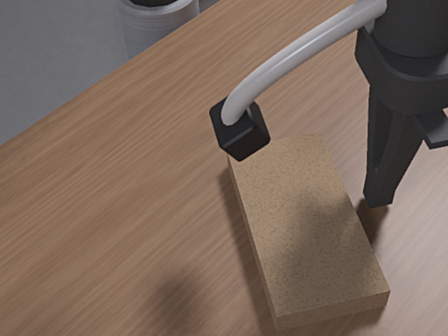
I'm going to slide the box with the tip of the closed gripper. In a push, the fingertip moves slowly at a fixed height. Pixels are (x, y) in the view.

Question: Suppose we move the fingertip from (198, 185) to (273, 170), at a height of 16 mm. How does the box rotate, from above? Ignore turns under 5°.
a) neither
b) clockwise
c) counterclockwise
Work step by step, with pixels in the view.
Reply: In the view, it goes mostly right.
The center of mass is at (300, 221). Projected to the push's height, it's at (300, 216).
The push's line passes above the center of mass.
Pushing right, above the center of mass, turns it clockwise.
Answer: b
